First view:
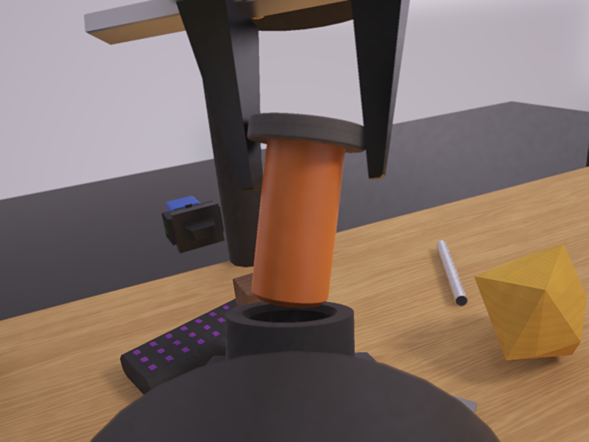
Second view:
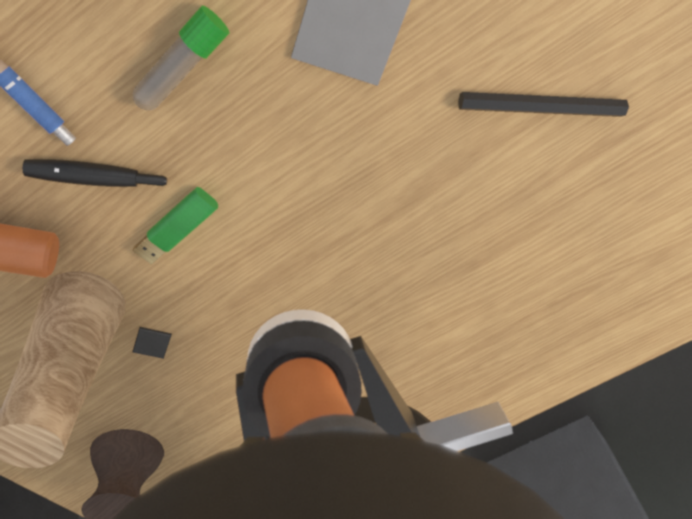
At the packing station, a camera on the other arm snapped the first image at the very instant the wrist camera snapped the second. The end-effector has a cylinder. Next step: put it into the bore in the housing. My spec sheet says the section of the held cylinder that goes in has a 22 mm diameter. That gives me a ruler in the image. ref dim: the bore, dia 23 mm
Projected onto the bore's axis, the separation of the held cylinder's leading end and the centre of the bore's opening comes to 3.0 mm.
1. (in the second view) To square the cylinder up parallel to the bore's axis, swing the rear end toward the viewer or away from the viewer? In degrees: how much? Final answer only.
0.0°

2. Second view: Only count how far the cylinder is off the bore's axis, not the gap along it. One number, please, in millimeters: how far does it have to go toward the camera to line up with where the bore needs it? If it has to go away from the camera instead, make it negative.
-2 mm

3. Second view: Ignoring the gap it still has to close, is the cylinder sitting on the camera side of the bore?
Yes

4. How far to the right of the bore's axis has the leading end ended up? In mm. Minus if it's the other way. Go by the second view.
-1

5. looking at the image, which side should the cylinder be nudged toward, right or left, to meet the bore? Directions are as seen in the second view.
right
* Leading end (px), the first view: (289, 299)
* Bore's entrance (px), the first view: (289, 311)
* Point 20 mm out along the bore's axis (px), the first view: (288, 240)
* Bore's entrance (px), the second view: (302, 392)
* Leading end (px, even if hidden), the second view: (300, 390)
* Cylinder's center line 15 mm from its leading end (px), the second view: (308, 415)
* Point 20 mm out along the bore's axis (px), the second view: (304, 427)
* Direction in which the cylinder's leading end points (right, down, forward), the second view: [-0.23, -0.25, 0.94]
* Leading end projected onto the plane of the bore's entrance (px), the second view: (300, 385)
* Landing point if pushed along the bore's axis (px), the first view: (289, 310)

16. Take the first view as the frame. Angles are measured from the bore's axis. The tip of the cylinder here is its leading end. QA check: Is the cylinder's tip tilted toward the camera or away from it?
The tip is tilted 2.0° away from the camera.

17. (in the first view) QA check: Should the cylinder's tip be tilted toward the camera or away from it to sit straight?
The tip should be tilted 2.0° toward the camera.
